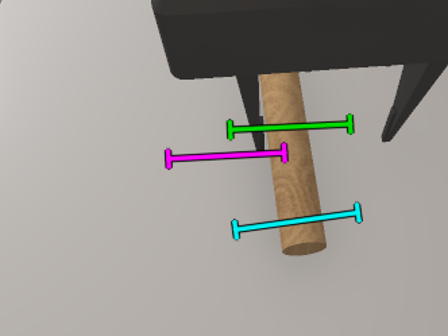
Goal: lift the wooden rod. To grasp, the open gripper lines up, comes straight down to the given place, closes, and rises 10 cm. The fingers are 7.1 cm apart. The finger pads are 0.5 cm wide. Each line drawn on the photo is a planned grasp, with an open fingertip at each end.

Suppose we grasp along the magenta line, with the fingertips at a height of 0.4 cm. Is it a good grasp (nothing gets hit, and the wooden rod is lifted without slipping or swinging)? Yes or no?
No
